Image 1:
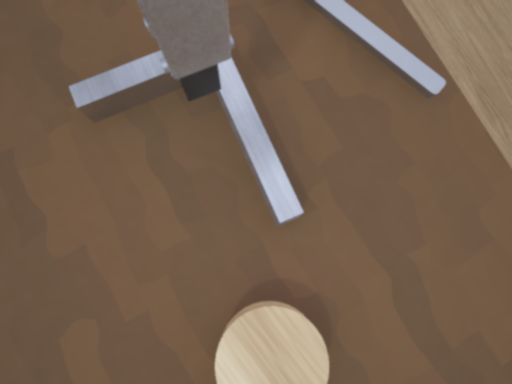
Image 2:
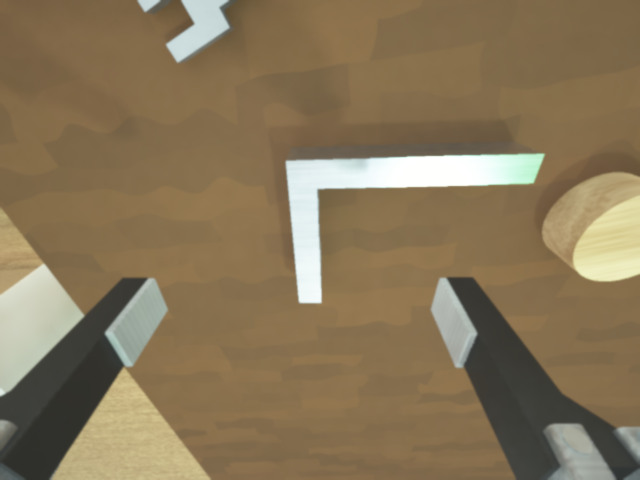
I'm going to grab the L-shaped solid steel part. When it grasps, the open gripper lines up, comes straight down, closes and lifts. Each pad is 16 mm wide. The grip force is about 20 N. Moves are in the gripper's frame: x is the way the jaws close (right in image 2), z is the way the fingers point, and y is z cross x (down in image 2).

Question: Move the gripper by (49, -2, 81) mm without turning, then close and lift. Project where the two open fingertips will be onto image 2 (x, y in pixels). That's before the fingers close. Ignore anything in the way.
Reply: (305, 198) and (472, 197)

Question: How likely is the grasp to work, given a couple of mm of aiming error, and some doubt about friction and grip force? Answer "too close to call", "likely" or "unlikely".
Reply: unlikely
